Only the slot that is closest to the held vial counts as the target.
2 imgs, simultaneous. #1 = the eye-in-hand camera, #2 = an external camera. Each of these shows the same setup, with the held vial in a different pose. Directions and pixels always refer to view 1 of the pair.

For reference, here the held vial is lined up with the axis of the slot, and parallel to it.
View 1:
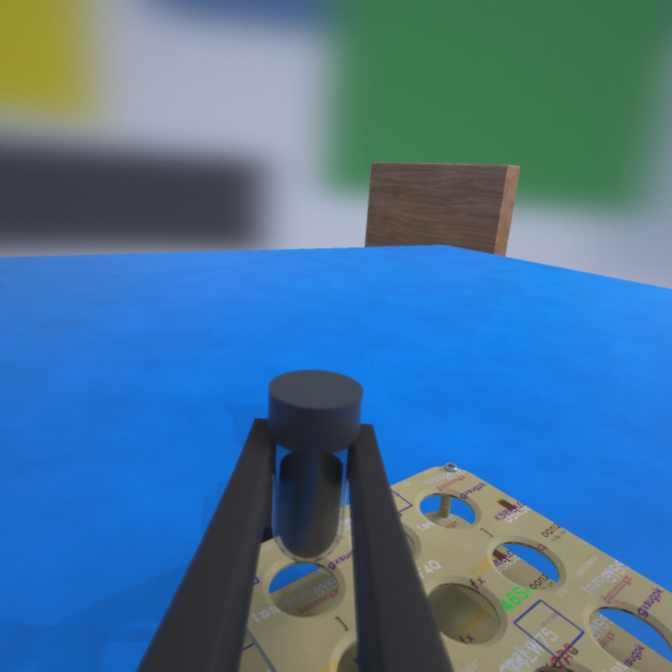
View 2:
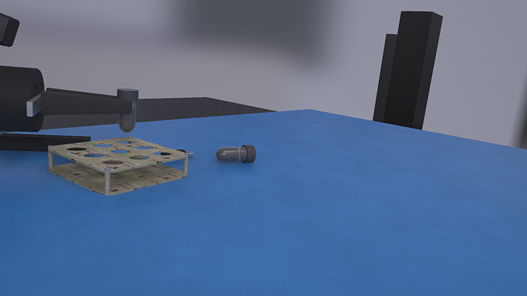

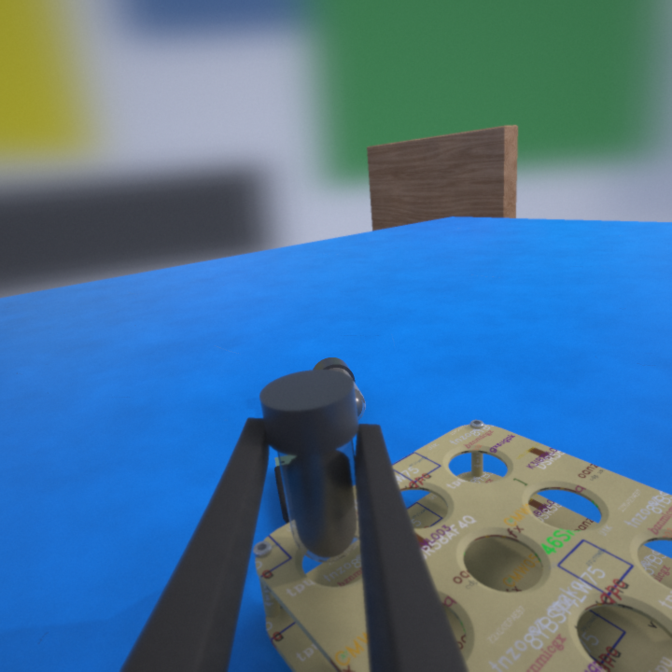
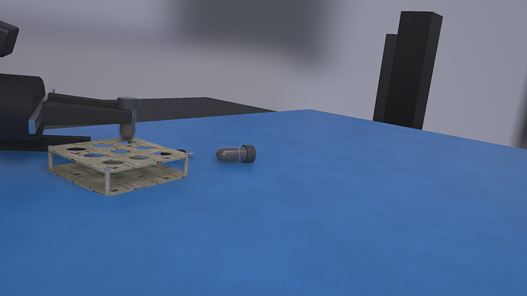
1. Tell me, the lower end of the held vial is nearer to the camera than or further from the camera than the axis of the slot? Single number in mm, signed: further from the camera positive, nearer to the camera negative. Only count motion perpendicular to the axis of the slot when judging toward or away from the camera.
+0.5
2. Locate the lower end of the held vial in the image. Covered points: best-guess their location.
(330, 551)
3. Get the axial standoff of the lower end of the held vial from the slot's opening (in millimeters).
1.1

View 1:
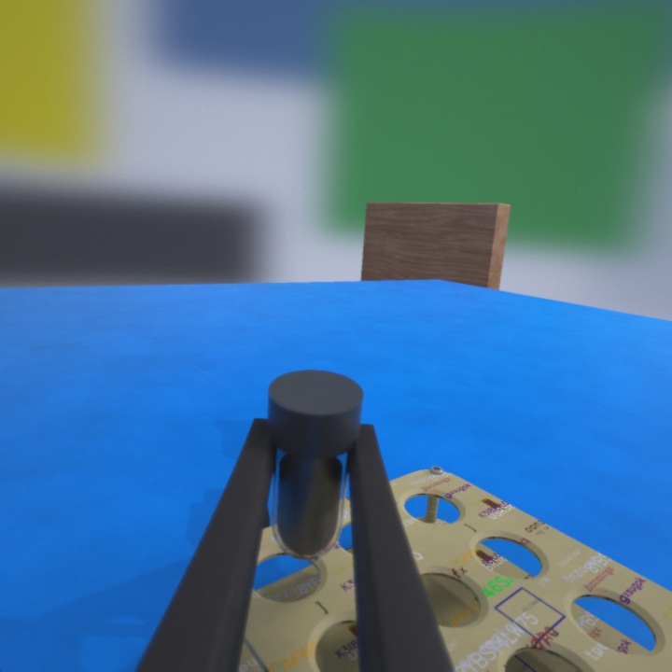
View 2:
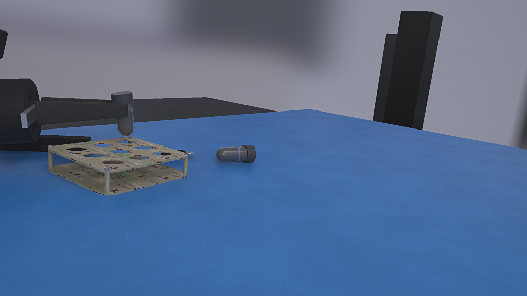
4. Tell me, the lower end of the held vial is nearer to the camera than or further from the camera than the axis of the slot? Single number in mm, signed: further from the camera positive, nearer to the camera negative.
+0.1
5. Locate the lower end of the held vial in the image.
(305, 548)
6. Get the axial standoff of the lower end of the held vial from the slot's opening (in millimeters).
8.6

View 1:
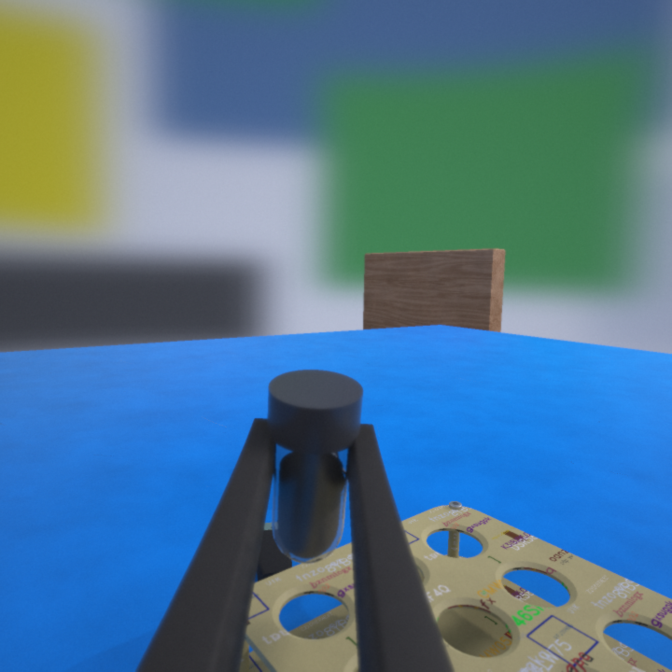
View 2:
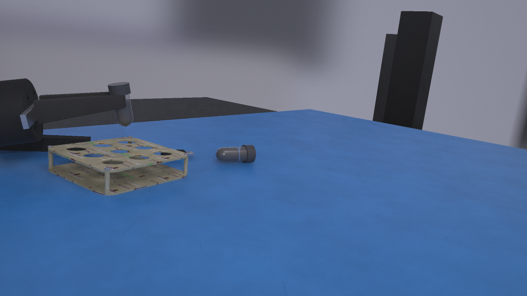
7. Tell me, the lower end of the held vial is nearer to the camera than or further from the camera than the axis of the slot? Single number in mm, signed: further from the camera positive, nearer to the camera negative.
-1.0
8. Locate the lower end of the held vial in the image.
(306, 552)
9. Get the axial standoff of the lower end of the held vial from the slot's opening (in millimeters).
19.4

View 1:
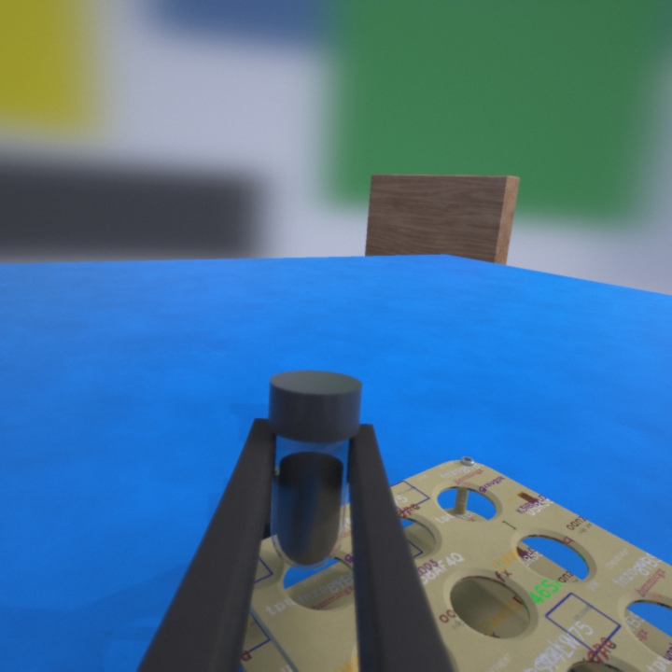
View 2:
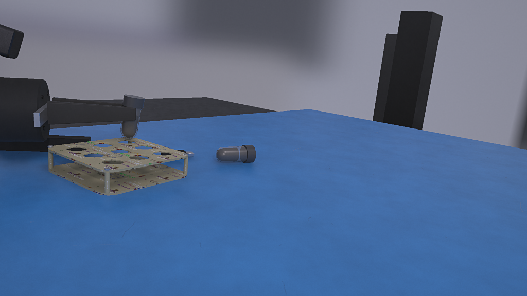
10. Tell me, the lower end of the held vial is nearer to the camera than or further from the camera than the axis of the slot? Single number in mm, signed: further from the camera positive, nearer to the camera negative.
+1.3
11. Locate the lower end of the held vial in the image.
(305, 562)
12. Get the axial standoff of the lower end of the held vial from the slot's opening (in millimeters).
3.6
